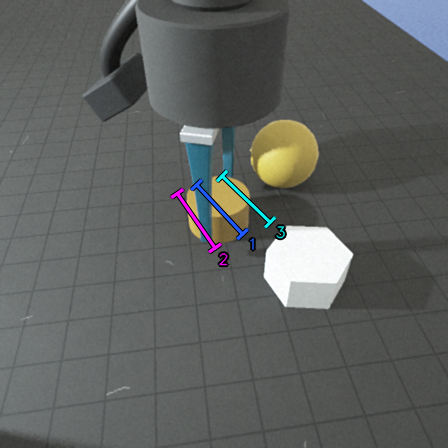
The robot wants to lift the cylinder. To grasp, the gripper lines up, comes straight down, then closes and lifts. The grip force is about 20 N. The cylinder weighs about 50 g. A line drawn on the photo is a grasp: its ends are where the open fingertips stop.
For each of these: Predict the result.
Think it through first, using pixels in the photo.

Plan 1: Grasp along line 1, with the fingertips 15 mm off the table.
Open fingertips: (196, 184) and (242, 234)
Way in: clear.
The fingers overlap it by 14 mm from their tips.
Width at the pads: 49 mm
Once gripped, the pads press on it head-on.
Weight: about 50 g
Center of mass: (218, 208), 0 mm horizontally from the middle of where it's gripped
The pads can hold that.
Answer: It's held firmly, and lifts cleanly.
